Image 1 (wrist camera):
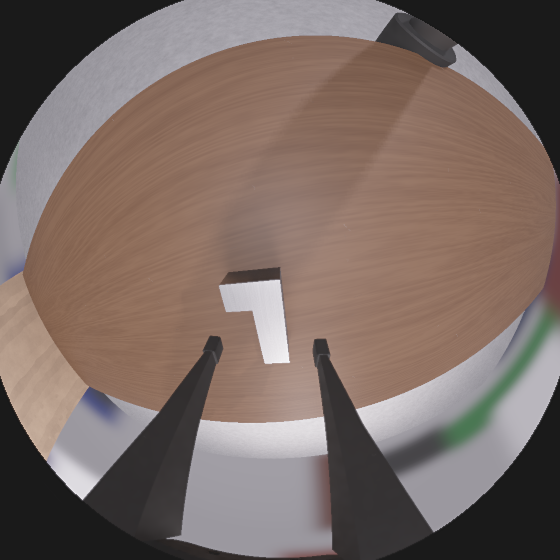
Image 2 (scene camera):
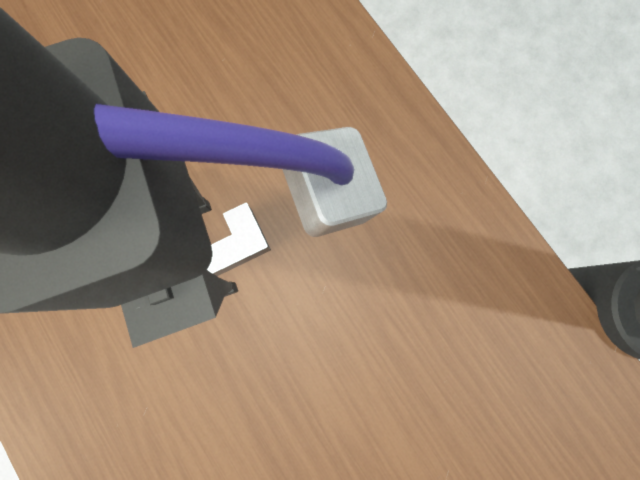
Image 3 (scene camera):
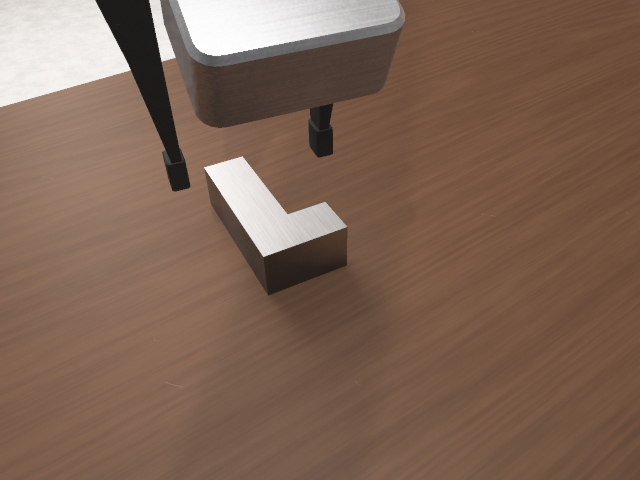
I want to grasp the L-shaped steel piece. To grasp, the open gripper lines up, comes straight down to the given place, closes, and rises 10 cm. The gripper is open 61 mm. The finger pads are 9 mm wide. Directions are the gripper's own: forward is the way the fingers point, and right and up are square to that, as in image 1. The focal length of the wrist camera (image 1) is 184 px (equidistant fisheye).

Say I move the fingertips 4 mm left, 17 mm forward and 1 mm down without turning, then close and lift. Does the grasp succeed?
No.
